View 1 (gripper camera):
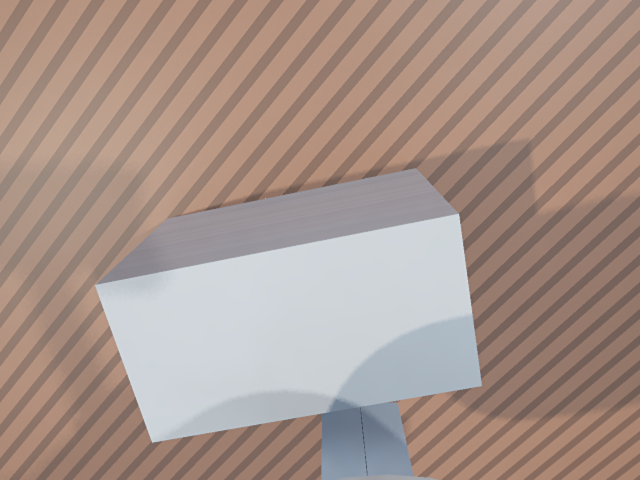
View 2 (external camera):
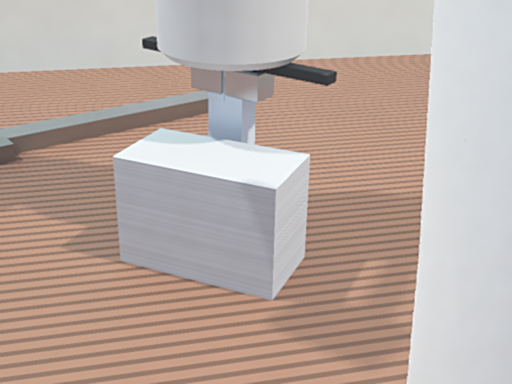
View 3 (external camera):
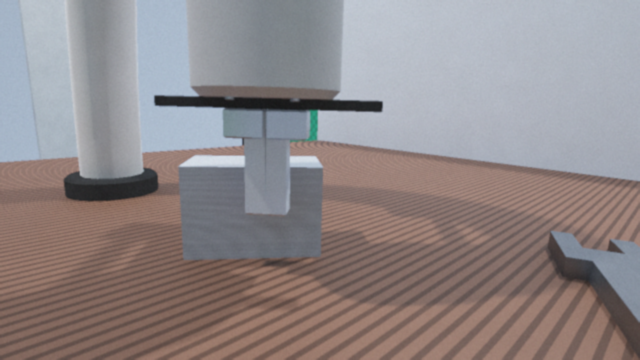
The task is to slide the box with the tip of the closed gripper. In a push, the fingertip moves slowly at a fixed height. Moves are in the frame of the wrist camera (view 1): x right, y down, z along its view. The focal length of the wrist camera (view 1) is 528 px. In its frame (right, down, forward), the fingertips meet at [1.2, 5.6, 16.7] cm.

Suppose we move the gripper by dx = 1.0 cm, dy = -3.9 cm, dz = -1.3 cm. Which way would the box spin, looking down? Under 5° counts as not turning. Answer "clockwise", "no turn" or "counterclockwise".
counterclockwise

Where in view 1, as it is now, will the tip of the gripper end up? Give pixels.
[396, 296]

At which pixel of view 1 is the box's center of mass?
[299, 289]

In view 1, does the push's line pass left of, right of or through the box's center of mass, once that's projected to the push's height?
Right of it

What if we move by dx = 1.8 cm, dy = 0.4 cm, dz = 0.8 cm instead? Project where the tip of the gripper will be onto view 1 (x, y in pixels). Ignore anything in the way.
[412, 420]

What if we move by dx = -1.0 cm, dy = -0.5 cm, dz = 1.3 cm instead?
[325, 388]

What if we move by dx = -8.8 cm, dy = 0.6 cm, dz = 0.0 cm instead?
[80, 437]

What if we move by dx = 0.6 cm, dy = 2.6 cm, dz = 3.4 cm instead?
[368, 455]
